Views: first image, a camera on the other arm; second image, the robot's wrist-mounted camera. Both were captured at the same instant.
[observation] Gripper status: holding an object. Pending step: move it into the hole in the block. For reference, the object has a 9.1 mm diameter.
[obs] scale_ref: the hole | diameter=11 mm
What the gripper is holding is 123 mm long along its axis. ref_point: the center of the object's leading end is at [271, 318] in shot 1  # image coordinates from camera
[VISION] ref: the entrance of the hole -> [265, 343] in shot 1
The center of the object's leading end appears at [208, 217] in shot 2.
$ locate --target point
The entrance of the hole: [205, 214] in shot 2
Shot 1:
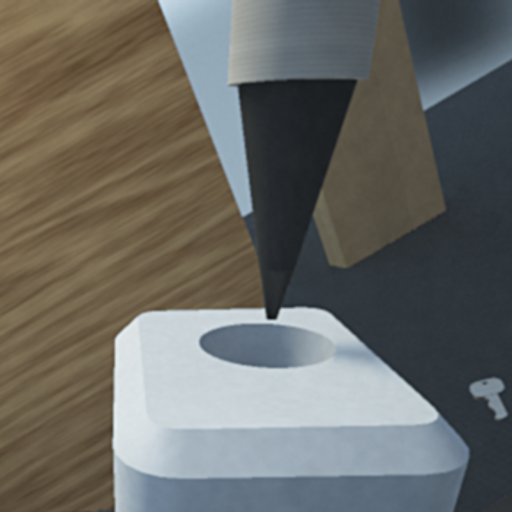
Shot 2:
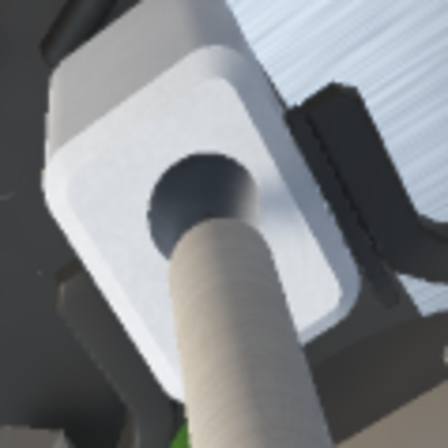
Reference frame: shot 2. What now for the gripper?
It's lined up and straight, so slide it straight in.
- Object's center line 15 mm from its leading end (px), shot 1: [293, 107]
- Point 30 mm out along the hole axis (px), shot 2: [229, 325]
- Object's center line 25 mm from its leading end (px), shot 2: [228, 307]
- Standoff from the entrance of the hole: 2.0 mm
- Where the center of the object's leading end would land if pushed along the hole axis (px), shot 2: [207, 211]
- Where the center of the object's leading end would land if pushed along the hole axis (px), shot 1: [269, 342]

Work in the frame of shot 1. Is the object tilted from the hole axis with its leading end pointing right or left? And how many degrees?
0°
